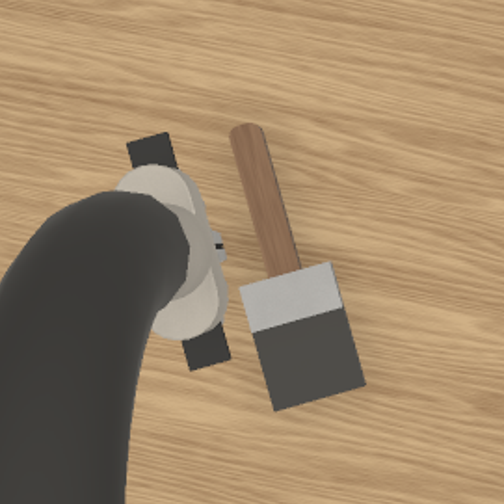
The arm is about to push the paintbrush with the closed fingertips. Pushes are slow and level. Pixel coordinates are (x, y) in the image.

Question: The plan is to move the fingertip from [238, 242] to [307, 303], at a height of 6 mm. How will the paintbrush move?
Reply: It slides along with almost no turn.
